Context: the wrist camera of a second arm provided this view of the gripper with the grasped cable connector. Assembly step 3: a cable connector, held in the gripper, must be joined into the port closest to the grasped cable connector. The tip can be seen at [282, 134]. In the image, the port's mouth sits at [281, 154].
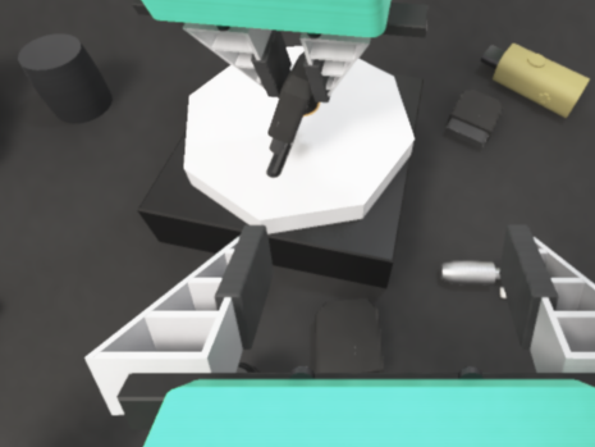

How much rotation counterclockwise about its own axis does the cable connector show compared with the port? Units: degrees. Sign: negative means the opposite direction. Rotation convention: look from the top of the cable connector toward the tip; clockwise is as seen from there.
1
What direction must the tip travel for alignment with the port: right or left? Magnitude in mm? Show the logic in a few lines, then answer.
Tip at [282, 134], port at [281, 154]
Gap along the axis ≈ 15.5 mm
Pushed straight in, it lands at [285, 152]
Its miss has a component of 4.3 px right
Scale that way ≈ 1.91 px/mm
Offset = 4.3 / 1.91 = 2.3 mm
Final answer: left, 2.3 mm
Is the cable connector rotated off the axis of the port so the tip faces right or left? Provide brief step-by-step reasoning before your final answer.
Tip at [282, 134]
30 mm back along its center line: [298, 90]
If it were straight, that would be at [276, 94]
The difference has a component of 22.6 px right
At about 2.19 px/mm, that's 22.6 / 2.19 = 10.3 mm
Its top leans asin(10.3 / 30) = 20° that way, so its tip points left
Final answer: left
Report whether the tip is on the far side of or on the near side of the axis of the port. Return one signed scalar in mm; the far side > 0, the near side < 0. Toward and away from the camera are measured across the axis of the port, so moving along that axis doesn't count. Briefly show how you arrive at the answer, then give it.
Tip at [282, 134], port at [281, 154]
Gap along the axis ≈ 15.5 mm
Pushed straight in, it lands at [285, 152]
Its miss has a component of 1.2 px to the far side
Scale that way ≈ 1.5 px/mm
Offset = 1.2 / 1.5 = 0.8 mm
Final answer: 0.8
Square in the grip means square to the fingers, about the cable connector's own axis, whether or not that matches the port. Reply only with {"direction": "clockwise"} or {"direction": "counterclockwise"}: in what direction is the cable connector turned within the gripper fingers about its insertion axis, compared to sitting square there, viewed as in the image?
{"direction": "counterclockwise"}
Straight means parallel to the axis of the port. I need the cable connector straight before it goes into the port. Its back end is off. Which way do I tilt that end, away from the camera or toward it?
Toward the camera.
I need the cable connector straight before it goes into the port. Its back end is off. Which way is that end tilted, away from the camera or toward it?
Away from the camera.
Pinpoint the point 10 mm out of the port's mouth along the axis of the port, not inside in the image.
[279, 143]
